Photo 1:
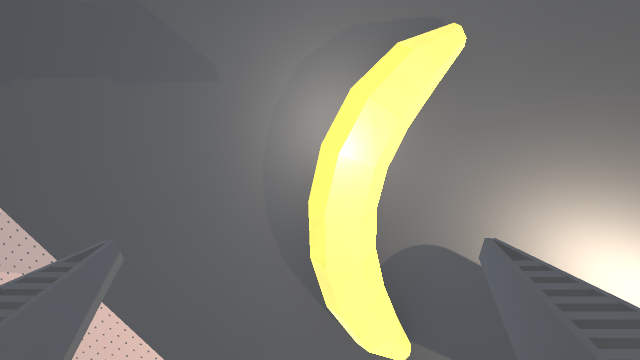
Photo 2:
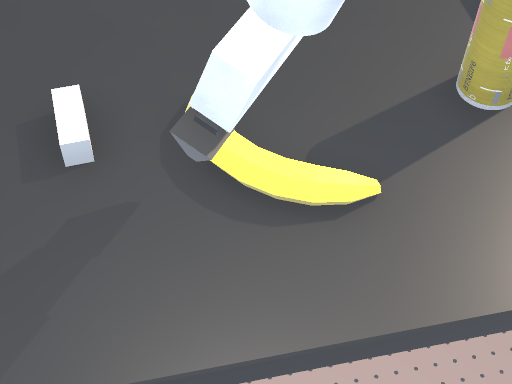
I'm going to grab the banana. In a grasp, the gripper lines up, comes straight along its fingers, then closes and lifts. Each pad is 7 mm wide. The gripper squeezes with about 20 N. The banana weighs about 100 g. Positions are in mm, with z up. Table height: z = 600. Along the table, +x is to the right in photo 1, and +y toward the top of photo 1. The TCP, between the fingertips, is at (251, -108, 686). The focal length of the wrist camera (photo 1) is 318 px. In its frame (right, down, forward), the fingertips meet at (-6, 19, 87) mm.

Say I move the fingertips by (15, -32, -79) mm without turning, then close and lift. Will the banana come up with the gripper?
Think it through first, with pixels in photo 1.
Open fingertips: (249, 244) and (435, 243)
Their height above the table: 8 mm
Way in: clear.
The fingers overlap it by 24 mm from their tips.
Width at the pads: 35 mm
Once gripped, the pads press on it about 5° from head-on.
Weight: about 100 g
Center of mass: (364, 207)
The pads can hold that.
Answer: Yes.

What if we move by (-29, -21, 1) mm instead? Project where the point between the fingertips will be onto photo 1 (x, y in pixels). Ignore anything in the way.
(195, 316)

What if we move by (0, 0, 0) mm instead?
(296, 248)
